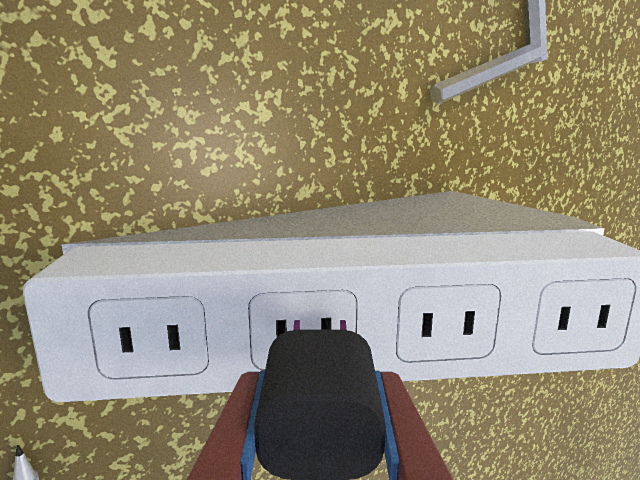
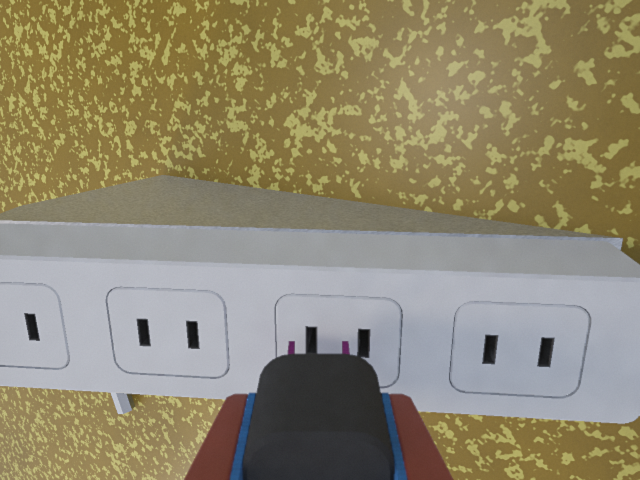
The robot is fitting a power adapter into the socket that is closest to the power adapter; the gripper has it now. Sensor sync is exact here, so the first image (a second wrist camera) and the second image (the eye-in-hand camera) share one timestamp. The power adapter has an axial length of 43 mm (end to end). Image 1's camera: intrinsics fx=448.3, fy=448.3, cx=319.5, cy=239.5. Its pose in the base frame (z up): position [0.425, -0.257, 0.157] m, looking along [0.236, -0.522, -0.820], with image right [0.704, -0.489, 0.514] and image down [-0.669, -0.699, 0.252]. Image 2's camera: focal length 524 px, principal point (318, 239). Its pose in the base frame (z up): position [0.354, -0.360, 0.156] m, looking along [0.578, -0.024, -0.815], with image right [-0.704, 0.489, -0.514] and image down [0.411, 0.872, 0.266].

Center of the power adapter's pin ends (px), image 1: (320, 329)
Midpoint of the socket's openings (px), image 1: (303, 331)
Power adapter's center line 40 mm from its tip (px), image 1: (320, 430)
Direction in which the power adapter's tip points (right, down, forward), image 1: [0.00, -0.30, 0.95]
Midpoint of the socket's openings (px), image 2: (337, 342)
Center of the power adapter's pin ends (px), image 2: (318, 352)
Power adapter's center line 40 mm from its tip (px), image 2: (318, 473)
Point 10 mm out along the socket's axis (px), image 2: (334, 364)
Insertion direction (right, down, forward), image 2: [0.10, -0.31, 0.95]
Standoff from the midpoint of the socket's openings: 2 mm
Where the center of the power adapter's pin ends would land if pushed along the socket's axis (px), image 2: (319, 347)
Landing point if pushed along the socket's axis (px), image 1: (319, 325)
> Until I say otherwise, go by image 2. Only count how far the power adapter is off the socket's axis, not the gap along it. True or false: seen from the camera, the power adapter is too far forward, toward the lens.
False
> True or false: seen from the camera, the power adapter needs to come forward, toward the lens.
True
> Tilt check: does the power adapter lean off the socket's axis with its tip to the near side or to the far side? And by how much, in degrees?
Far side, 1.3°
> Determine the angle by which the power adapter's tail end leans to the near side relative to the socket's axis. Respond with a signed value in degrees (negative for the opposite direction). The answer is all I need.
+1.3
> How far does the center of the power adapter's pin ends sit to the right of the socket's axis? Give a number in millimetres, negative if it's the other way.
-4
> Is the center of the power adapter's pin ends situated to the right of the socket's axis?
No
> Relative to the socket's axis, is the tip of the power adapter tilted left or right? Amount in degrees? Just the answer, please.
Left, 5.6°
